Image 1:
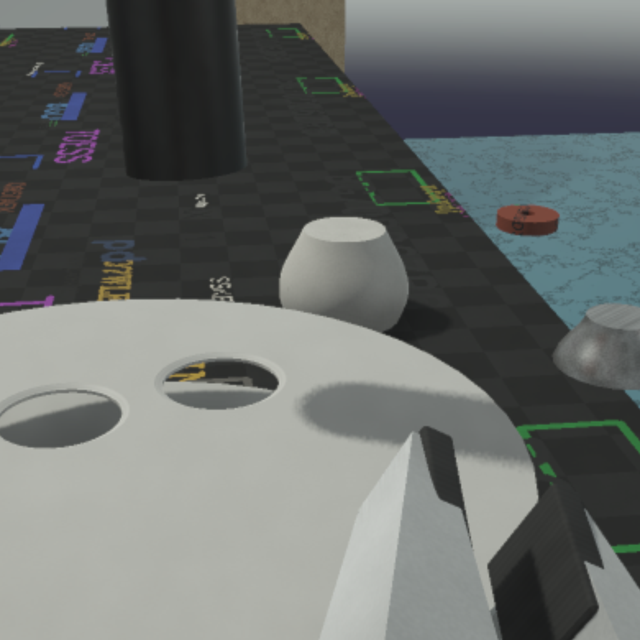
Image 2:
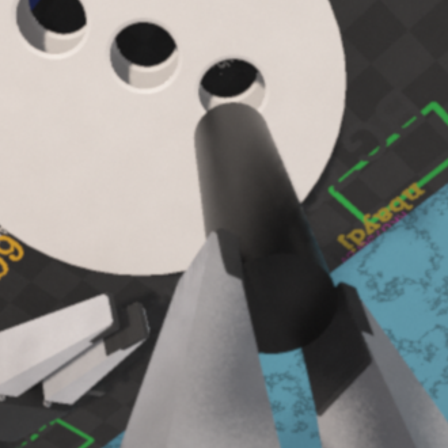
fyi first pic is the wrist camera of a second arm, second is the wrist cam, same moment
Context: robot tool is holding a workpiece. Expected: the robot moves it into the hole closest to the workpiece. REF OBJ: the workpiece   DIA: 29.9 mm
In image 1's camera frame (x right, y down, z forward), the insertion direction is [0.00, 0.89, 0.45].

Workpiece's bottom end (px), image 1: (186, 168)
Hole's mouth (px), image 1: (220, 379)
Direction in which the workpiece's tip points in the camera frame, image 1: [0.05, 0.92, 0.40]
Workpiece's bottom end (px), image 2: (231, 138)
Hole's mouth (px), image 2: (232, 91)
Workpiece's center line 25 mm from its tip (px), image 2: (237, 163)
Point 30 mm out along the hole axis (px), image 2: (237, 117)
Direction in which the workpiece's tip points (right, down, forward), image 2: [0.00, -0.47, 0.88]
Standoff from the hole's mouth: 58.5 mm
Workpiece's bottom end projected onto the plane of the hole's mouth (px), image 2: (221, 84)
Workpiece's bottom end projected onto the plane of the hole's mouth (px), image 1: (198, 381)

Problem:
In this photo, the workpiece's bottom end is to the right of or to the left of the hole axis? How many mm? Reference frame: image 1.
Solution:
6.0 mm left

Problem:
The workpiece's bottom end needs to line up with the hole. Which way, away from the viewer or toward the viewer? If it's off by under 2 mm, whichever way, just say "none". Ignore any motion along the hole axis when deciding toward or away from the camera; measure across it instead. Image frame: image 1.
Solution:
none

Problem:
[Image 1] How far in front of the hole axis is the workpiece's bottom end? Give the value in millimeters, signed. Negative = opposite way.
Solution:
0.8

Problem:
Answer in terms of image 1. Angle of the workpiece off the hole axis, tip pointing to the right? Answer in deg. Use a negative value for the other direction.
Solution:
2

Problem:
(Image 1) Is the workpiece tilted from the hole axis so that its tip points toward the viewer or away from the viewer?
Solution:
Toward

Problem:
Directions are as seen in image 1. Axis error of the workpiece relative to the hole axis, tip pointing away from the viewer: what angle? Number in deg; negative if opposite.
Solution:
-4

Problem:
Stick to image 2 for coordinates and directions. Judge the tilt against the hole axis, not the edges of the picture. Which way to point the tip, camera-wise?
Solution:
Toward the camera.

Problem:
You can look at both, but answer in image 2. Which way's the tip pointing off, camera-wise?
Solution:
Away from the camera.
